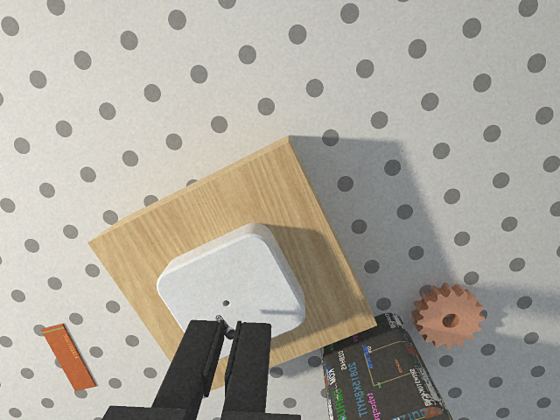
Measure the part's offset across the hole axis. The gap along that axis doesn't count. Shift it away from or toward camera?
Toward

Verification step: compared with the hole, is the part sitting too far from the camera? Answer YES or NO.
YES

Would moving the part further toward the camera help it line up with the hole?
Yes

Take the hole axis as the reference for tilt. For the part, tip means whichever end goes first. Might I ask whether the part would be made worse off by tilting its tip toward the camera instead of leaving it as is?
No

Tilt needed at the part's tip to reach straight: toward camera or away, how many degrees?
Toward, 22°

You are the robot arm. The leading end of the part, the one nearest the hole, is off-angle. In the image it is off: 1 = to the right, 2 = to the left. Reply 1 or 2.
2

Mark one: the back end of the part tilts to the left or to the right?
right

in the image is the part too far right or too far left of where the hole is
too far left

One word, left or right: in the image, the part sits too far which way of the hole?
left
